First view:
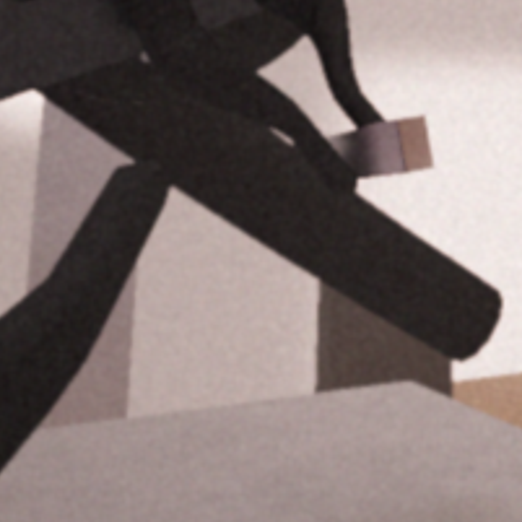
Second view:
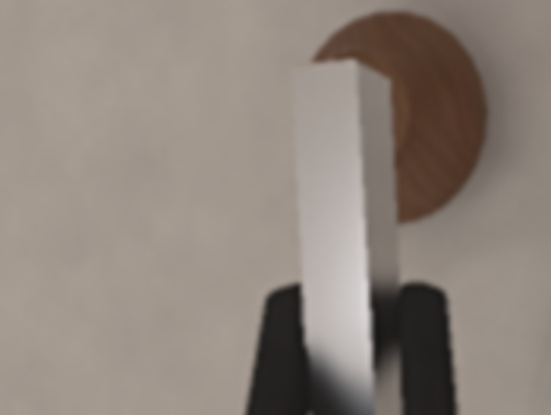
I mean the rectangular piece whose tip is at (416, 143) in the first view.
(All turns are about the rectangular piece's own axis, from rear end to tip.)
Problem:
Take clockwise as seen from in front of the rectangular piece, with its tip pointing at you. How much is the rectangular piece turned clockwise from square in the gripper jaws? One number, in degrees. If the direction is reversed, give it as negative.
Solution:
17
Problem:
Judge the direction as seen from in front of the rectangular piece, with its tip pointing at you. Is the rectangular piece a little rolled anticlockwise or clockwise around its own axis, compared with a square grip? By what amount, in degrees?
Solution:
Clockwise, 17°
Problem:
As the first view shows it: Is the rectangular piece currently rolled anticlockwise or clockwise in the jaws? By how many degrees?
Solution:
Clockwise, 17°
